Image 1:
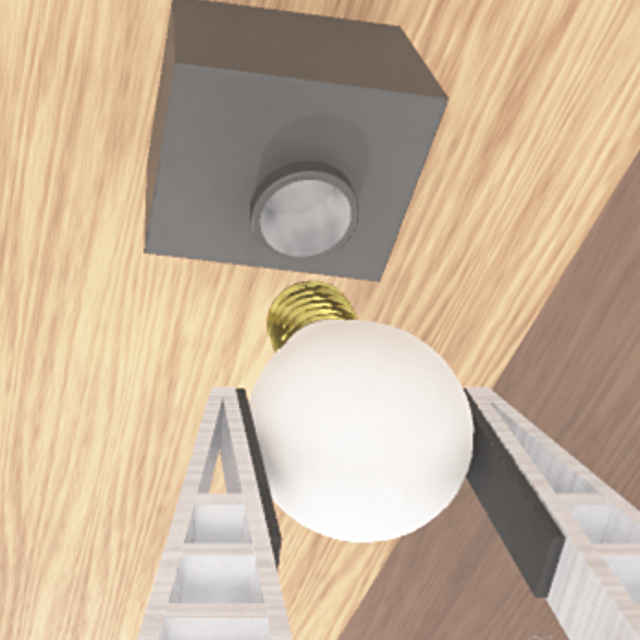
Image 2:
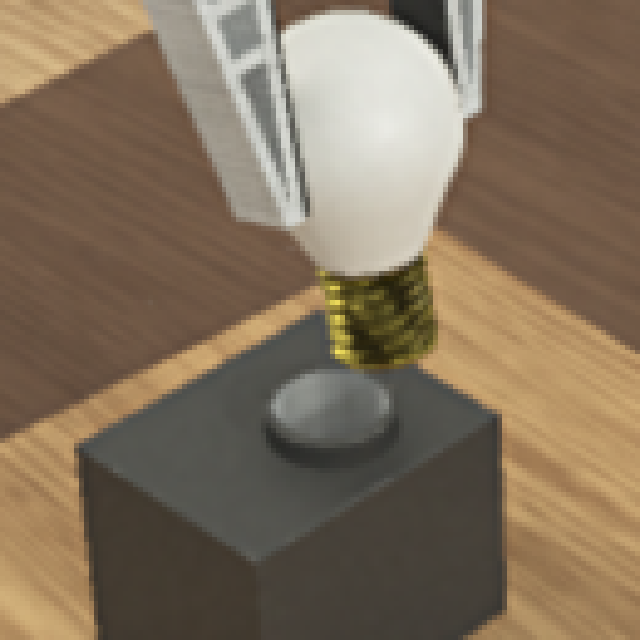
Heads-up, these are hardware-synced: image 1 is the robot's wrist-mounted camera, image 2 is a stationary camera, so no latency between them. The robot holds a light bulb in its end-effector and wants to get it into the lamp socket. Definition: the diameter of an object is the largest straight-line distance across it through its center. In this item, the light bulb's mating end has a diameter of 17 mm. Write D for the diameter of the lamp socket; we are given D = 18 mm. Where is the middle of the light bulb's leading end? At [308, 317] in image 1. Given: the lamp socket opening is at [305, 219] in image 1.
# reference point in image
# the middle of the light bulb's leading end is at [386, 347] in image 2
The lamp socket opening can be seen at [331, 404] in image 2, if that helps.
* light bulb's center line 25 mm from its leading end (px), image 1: [337, 386]
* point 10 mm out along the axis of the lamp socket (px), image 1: [312, 246]
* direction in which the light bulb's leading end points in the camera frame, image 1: [0.00, -0.45, 0.89]
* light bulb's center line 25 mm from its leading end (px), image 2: [361, 201]
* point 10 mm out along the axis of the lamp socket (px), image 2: [327, 352]
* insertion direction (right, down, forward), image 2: [0.01, 0.80, 0.60]
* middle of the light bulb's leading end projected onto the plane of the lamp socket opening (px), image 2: [391, 432]
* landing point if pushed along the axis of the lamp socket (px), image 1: [297, 269]
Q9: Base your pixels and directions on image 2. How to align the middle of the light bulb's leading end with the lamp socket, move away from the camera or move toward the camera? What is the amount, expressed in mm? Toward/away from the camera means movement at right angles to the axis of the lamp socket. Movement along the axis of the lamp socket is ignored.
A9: 8.3 mm away
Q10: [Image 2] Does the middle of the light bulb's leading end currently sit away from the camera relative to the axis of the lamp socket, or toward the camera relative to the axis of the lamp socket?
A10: toward
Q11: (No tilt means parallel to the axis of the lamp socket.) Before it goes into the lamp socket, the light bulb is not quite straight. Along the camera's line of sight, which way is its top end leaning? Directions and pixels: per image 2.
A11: Away from the camera
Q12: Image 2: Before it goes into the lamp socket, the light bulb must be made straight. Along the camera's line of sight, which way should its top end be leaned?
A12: Toward the camera
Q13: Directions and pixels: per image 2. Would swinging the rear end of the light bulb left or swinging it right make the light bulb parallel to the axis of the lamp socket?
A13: right
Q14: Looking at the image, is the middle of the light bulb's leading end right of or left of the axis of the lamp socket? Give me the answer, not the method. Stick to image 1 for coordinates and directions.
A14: left
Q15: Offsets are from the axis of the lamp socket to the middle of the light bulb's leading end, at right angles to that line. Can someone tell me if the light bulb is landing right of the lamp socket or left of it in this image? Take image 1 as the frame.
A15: It's landing left of it.
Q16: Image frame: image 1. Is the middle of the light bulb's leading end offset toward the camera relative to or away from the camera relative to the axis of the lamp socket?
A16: away
